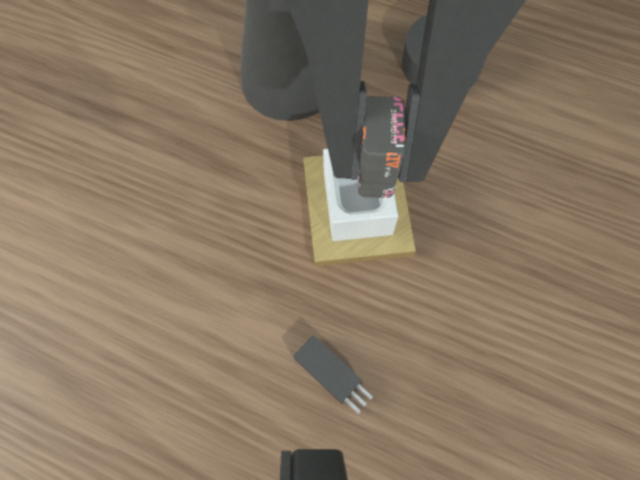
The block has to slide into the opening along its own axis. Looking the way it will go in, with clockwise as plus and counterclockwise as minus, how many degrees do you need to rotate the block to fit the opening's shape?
-8.7°
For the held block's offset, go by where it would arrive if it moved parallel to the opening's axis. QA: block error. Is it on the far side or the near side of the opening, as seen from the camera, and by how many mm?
Near side, 19.1 mm
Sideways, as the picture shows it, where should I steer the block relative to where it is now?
Further left
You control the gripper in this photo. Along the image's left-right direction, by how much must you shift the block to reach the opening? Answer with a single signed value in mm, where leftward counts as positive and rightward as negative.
+5.1 mm
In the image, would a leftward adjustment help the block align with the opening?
Yes
